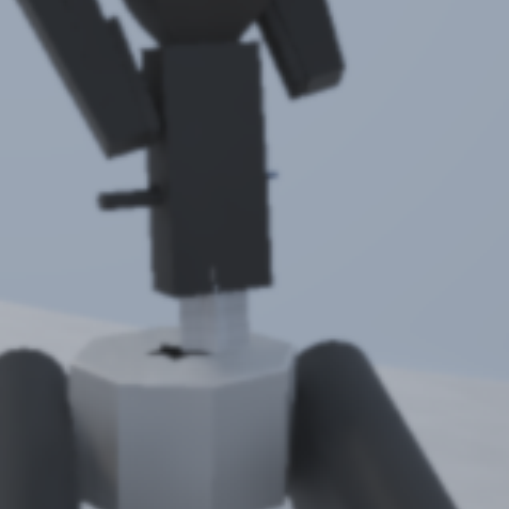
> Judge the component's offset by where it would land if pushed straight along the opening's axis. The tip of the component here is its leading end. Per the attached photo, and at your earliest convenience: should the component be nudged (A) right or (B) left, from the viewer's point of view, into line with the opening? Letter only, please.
B

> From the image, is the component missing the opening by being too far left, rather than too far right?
No

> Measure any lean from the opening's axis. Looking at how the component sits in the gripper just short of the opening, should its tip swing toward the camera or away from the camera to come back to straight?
Its tip should swing 4° away from the camera.

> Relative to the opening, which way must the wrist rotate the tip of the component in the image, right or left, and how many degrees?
Left, 3 degrees
